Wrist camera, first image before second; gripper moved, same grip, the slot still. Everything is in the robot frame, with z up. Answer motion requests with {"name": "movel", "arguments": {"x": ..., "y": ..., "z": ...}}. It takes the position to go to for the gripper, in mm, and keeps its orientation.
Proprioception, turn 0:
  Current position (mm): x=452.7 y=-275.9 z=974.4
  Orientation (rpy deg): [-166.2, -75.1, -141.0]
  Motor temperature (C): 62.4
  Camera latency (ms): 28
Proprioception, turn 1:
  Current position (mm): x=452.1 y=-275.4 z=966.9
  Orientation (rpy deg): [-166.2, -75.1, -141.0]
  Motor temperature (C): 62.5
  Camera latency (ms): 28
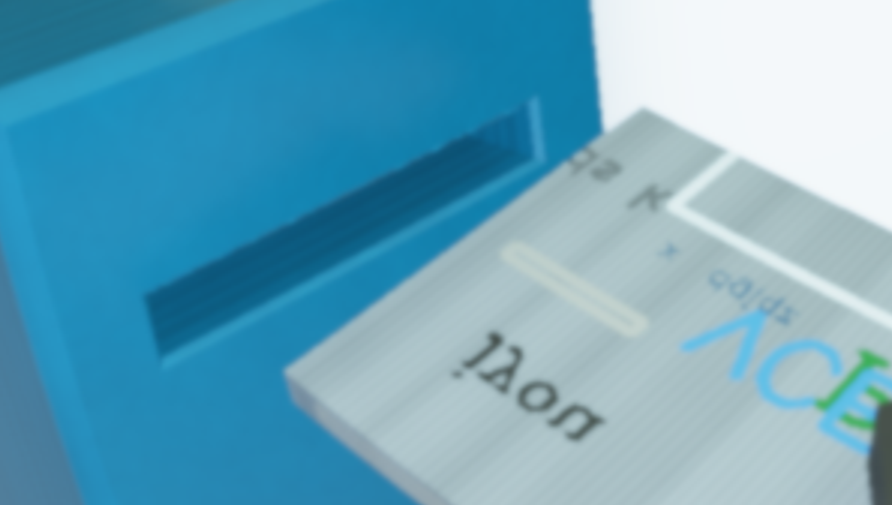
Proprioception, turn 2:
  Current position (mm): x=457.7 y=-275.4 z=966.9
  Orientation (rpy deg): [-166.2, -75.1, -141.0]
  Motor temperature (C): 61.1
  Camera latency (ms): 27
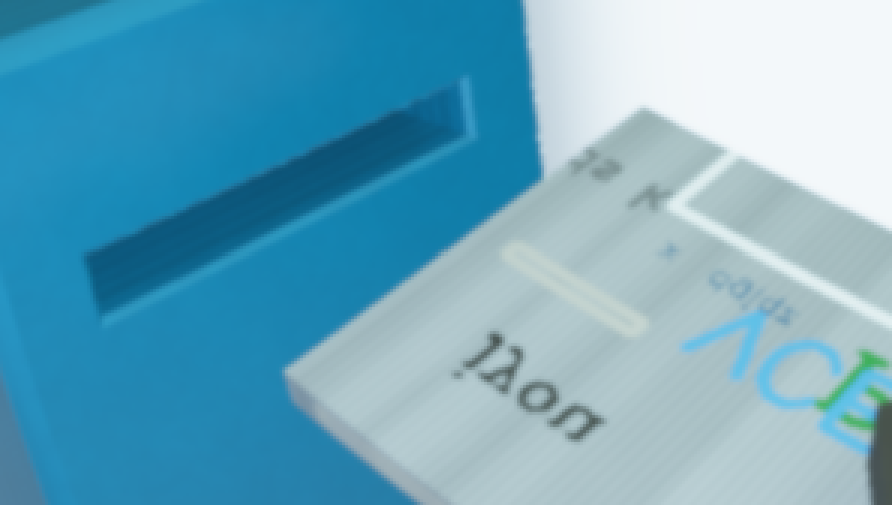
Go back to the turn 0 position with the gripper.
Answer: {"name": "movel", "arguments": {"x": 452.7, "y": -275.9, "z": 974.4}}
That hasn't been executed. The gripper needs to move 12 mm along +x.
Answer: {"name": "movel", "arguments": {"x": 469.7, "y": -275.4, "z": 966.9}}
